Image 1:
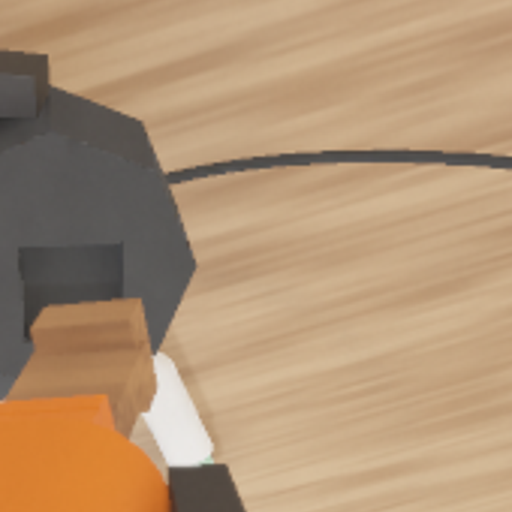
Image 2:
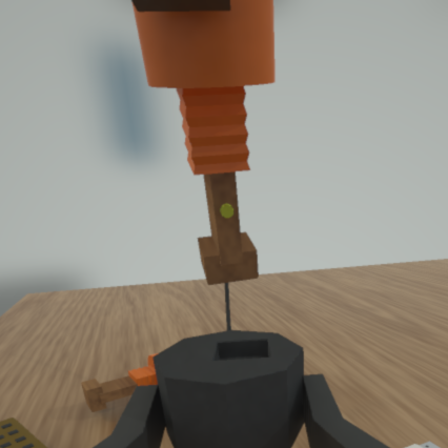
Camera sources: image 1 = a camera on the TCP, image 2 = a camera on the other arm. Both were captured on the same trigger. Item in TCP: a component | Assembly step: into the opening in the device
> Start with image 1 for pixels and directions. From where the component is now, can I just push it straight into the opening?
Not yet. Tilt the component's tail end 16.4 deg to the right, pivoting on its tip. Turn it 10.8 deg clockwise, as seen from its tail end. Shift the component 5 mm to the left and 2 mm further from the camera. Then slide it straight in.
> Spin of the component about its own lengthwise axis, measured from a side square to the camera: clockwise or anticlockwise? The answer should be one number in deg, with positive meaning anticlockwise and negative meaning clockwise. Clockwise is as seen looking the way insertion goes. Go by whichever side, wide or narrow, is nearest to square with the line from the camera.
35.6
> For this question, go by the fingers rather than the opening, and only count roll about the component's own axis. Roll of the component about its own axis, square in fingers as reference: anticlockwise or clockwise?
anticlockwise
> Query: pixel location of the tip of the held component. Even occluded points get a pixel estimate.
(103, 345)
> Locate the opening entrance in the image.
(71, 294)
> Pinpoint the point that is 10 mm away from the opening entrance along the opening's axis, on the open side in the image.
(73, 315)
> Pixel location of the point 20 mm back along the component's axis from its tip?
(76, 399)
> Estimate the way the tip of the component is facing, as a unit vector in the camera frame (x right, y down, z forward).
[0.19, -0.55, 0.81]
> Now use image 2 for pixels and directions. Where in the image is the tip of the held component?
(229, 271)
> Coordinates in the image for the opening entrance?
(242, 348)
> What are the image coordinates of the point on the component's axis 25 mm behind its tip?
(220, 197)
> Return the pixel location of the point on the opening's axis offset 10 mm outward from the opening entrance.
(240, 323)
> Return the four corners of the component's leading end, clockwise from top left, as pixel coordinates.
(202, 265), (247, 259), (257, 278), (209, 285)
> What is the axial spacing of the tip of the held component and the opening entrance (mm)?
28
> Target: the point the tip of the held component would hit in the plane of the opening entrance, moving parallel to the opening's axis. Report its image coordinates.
(235, 345)
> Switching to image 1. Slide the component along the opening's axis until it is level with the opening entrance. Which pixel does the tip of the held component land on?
(95, 281)
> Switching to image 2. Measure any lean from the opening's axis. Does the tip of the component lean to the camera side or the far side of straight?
It leans to the far side, by 16.4°.
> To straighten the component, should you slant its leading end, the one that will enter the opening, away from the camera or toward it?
toward
